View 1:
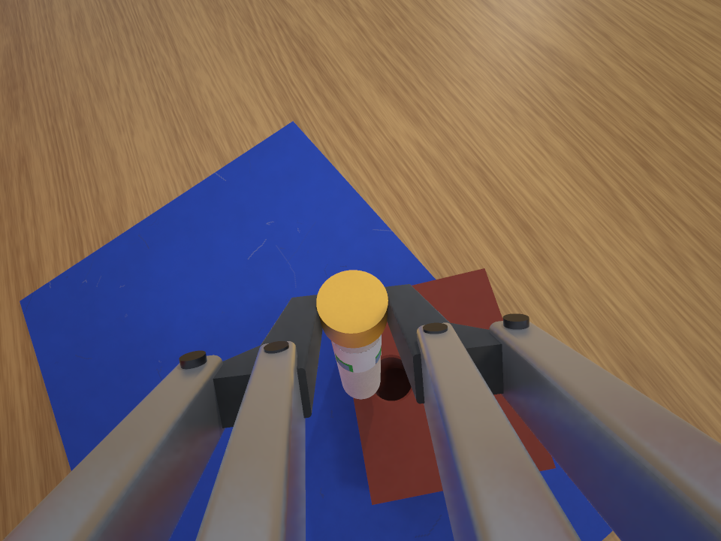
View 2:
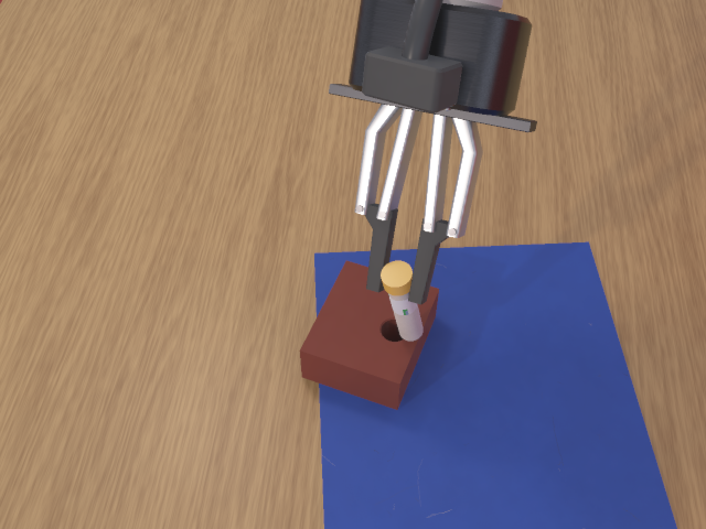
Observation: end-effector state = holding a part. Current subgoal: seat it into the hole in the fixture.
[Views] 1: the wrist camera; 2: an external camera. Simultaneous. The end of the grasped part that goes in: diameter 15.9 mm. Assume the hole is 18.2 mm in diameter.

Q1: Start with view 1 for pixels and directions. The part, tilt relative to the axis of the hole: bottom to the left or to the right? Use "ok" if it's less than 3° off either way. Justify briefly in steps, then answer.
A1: Bottom at x=361, y=380
50 mm back along its center line: x=355, y=330
If it were straight, that would be at x=335, y=358
The difference has a component of 18.8 px to the right
At about 3.24 px/mm, that's 18.8 / 3.24 = 5.8 mm
Its top leans asin(5.8 / 50) = 7° that way, so its bottom points to the left
=> Left
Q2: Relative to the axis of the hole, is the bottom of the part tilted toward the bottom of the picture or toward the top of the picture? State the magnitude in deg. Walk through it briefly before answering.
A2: Bottom at x=361, y=380
50 mm back along its center line: x=355, y=330
If it were straight, that would be at x=335, y=358
The difference has a component of 27.8 px toward the top of the picture
At about 3.27 px/mm, that's 27.8 / 3.27 = 8.5 mm
Its top leans asin(8.5 / 50) = 10° that way, so its bottom points toward the bottom of the picture
=> 10° down
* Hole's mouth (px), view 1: x=391, y=378
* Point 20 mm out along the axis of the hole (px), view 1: x=386, y=371
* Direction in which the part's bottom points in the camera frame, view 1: [0.04, 0.54, 0.84]
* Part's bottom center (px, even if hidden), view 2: x=411, y=331
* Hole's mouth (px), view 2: x=394, y=329
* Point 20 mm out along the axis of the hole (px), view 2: x=395, y=312
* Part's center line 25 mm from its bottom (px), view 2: x=406, y=312
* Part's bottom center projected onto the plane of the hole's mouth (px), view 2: x=411, y=336
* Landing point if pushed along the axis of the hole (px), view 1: x=363, y=382
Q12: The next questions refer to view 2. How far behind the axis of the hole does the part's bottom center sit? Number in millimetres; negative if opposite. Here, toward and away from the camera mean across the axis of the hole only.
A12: -4.1
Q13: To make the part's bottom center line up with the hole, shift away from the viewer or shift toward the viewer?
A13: Away
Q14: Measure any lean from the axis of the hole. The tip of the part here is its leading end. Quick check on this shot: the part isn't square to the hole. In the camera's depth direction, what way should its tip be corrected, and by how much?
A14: Toward the camera, 6°
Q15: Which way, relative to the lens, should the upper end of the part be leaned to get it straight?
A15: Away from the lens
